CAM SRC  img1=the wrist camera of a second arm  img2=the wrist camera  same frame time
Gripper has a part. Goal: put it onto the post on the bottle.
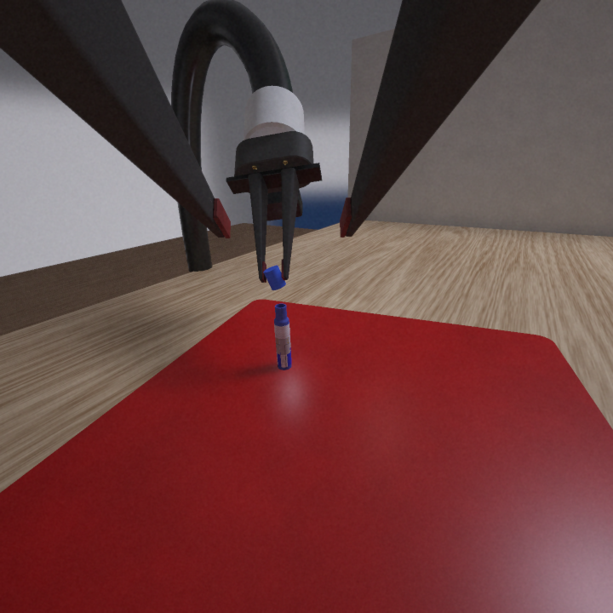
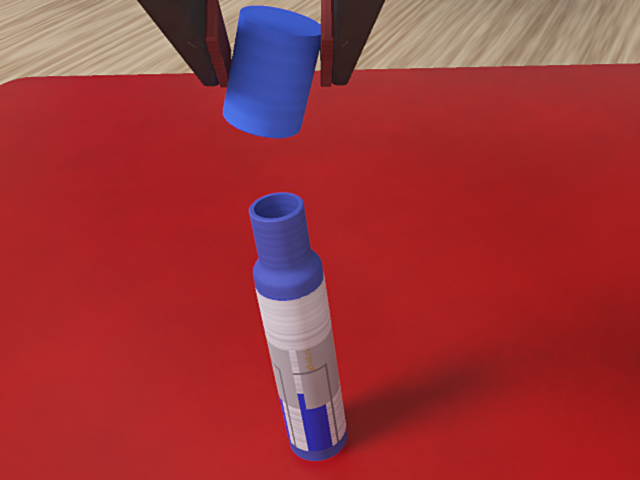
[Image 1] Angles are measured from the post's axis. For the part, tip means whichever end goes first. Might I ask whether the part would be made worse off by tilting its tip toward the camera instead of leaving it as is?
Yes

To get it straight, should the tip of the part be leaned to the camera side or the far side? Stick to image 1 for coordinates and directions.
Lean it 3° to the far side.

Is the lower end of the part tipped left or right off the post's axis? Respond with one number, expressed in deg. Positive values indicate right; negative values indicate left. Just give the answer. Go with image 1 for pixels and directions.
20

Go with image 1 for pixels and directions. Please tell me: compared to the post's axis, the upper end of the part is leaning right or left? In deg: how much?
left, 20°

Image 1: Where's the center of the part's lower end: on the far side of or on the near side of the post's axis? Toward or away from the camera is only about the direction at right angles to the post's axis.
far side

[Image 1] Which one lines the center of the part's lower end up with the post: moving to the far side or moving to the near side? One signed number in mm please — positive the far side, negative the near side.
-1.2
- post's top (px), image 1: (280, 305)
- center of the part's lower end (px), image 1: (279, 286)
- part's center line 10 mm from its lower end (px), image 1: (274, 277)
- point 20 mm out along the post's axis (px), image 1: (279, 287)
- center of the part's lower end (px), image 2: (262, 120)
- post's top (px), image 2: (276, 206)
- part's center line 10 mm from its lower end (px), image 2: (272, 72)
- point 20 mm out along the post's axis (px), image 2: (260, 119)
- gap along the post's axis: 20.2 mm
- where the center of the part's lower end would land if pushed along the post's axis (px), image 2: (277, 208)
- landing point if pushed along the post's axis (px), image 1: (280, 305)
